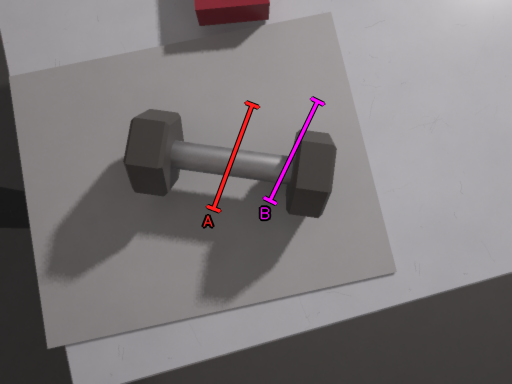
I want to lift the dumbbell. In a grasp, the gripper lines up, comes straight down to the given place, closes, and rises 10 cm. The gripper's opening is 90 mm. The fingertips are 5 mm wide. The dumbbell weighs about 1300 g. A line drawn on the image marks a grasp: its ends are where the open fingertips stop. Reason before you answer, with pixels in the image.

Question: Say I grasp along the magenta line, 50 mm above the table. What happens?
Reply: Open fingertips: [270, 200] and [317, 101]
Way in: clear.
The fingers overlap it by 14 mm from their tips.
They meet a corner or a slope.
That's too steep for friction to hold.
Answer: It slips out of the fingers as they lift.
